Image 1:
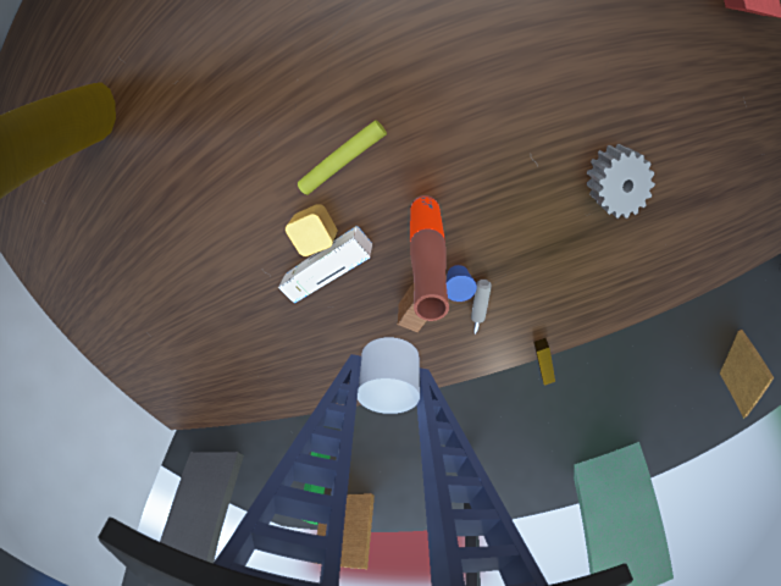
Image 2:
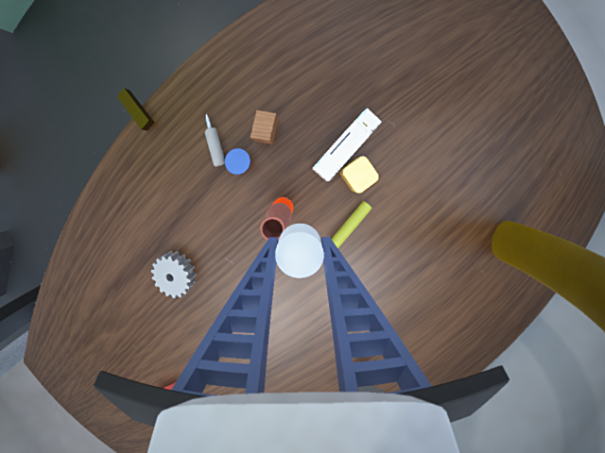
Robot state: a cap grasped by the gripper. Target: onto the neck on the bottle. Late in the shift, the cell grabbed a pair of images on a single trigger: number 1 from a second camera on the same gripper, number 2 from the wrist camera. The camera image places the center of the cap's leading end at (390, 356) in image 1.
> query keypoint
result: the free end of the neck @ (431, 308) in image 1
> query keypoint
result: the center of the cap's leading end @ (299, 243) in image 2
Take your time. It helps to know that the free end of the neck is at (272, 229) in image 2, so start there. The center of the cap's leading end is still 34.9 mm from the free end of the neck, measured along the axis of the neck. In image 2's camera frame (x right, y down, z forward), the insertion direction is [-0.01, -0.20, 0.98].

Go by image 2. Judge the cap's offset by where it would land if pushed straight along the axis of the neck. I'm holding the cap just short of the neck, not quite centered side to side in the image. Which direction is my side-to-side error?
Rightward.

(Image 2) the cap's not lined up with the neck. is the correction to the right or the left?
to the left

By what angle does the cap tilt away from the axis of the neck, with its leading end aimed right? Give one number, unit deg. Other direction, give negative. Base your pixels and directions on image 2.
1

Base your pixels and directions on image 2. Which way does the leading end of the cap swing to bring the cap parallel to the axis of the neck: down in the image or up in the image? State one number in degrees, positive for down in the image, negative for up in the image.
1

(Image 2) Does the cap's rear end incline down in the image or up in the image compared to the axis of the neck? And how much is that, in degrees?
down, 1°
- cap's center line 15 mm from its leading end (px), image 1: (388, 388)
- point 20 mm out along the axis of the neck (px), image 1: (432, 339)
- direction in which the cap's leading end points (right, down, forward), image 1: [0.04, -0.61, 0.79]
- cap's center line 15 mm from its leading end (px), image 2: (299, 252)
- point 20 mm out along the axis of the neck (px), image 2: (269, 236)
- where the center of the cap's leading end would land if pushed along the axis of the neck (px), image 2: (299, 229)
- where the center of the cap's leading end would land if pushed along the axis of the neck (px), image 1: (394, 299)

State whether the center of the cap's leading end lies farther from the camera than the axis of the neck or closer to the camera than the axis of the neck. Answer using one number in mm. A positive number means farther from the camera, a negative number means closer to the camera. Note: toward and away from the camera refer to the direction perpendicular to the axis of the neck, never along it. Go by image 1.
-5.2

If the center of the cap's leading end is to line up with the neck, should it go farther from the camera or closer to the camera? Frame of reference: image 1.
farther
